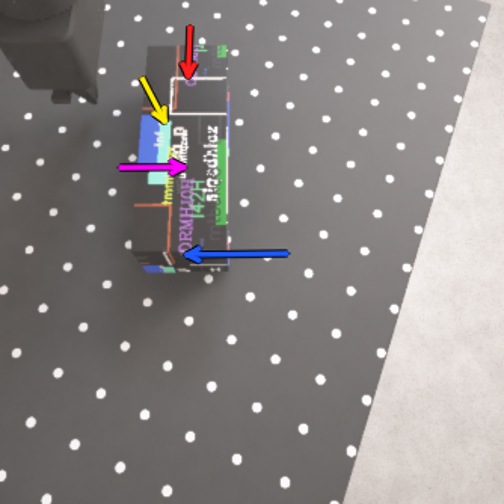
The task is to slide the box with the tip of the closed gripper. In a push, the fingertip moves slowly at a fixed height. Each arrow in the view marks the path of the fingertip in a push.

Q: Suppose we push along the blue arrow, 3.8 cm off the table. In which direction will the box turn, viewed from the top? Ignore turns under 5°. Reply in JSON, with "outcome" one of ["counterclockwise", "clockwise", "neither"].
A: {"outcome": "clockwise"}
